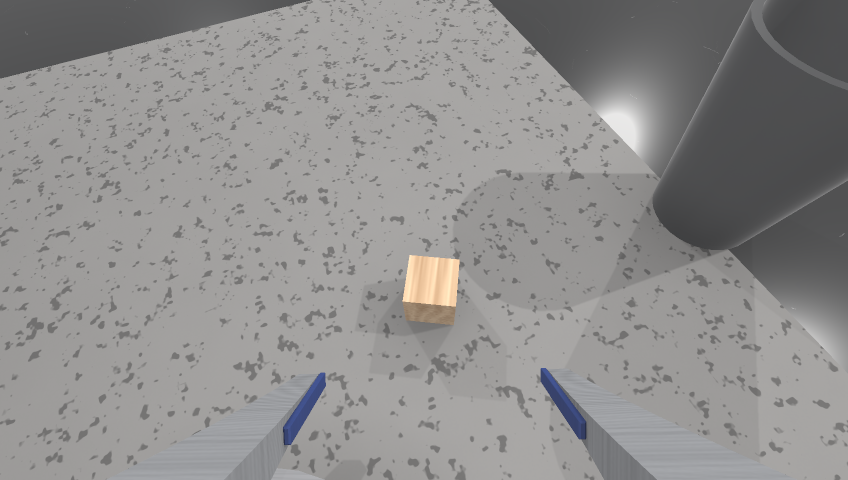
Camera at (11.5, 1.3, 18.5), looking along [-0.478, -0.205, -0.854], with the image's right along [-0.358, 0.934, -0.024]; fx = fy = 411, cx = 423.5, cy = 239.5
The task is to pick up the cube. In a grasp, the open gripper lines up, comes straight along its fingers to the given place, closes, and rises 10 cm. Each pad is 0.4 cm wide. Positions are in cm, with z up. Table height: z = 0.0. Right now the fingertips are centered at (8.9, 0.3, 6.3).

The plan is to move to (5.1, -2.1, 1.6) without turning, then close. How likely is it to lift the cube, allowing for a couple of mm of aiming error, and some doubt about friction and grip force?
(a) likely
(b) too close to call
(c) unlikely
b

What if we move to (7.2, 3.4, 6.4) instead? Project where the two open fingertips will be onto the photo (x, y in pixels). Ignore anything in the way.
(446, 358) and (659, 354)

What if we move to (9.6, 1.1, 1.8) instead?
(364, 433) and (531, 430)

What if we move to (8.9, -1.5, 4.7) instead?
(289, 370) and (476, 366)

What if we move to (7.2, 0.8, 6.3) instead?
(367, 330) and (569, 325)

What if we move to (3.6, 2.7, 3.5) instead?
(459, 289) and (616, 286)

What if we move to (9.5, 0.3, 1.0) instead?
(349, 424) and (507, 421)

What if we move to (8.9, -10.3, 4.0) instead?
(100, 294) and (258, 291)

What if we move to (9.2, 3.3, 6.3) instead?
(419, 429) and (649, 425)
